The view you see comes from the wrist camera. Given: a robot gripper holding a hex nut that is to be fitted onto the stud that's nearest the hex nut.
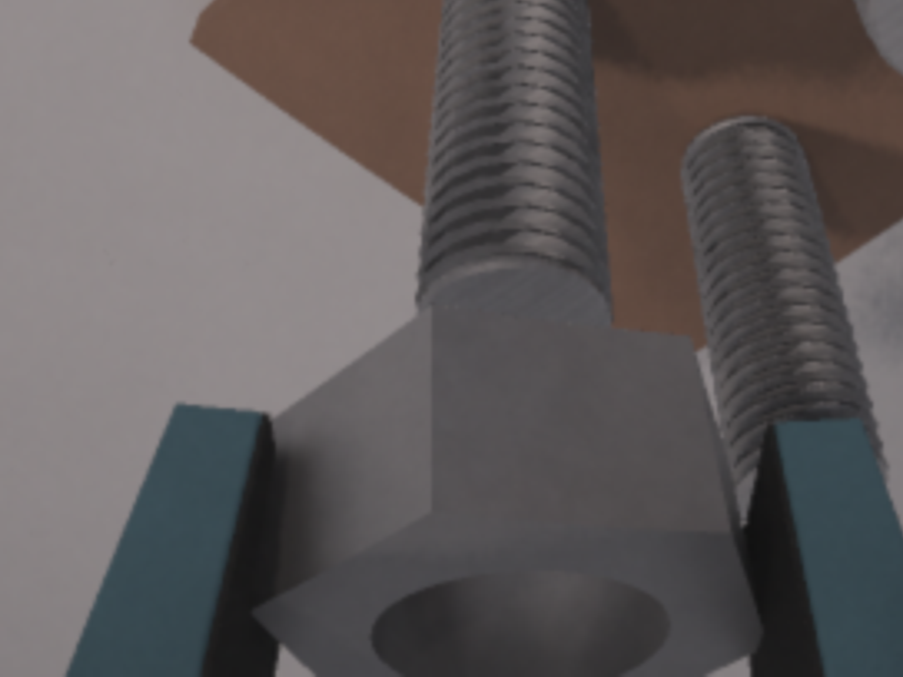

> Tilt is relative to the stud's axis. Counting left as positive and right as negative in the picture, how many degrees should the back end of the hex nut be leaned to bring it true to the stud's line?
3°

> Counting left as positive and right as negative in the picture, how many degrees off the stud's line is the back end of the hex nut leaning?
-3°

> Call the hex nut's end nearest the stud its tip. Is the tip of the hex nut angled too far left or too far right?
Too far left

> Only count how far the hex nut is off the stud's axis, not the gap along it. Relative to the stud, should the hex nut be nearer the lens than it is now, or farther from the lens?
Farther

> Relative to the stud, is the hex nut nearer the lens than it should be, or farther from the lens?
Nearer

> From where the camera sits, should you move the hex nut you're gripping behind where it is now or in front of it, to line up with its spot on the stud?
Behind

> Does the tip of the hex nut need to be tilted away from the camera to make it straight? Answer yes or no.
no
